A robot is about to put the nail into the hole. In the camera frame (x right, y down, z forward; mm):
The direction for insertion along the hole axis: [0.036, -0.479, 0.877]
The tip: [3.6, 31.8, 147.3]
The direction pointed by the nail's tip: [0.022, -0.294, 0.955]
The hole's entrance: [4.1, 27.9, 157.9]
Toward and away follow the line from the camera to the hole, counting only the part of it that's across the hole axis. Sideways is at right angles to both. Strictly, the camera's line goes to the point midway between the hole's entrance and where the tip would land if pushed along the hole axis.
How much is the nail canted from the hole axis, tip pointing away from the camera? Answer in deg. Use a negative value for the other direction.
12
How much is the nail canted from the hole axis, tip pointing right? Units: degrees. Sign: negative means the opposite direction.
-1
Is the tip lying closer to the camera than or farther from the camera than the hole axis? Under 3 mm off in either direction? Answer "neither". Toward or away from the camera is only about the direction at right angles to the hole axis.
neither
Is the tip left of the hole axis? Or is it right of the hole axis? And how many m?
0.000 m
